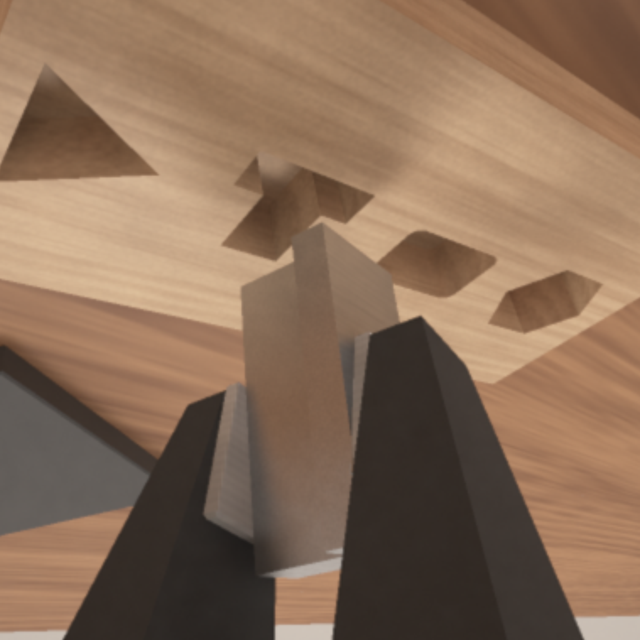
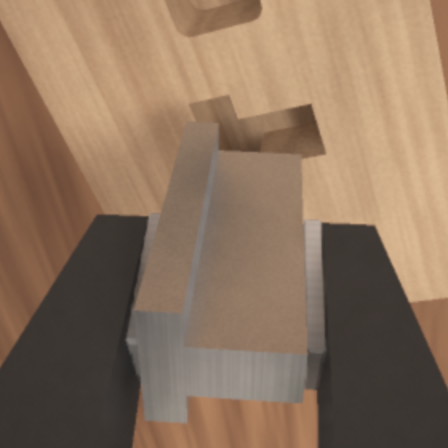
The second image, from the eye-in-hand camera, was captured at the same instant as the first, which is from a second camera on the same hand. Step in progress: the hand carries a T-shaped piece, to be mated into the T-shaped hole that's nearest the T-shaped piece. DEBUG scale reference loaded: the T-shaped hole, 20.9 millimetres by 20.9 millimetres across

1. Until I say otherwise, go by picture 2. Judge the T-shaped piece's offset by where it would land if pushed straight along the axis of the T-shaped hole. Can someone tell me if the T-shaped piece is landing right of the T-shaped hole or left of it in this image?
It's landing left of it.

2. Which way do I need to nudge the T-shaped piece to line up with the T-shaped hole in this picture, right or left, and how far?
Right, 2.0 mm

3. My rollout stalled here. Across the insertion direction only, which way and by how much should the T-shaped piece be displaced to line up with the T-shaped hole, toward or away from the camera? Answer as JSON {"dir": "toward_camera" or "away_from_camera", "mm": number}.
{"dir": "away_from_camera", "mm": 0.7}

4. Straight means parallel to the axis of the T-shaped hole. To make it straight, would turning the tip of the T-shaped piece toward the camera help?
Yes

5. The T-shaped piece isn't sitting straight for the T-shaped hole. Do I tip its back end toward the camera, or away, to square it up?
Away

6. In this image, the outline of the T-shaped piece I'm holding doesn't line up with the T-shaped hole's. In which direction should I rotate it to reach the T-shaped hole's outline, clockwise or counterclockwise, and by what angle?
Counterclockwise, 19°.

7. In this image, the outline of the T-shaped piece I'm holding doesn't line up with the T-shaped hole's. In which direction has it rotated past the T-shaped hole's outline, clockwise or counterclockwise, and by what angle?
Clockwise, 19°.

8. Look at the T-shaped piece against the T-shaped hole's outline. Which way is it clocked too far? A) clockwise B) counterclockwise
A

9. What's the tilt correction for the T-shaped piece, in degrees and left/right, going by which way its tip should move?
4° right

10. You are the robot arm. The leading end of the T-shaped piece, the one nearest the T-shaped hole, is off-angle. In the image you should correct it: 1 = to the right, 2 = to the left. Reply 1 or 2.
1

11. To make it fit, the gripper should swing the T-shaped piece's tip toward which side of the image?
Right
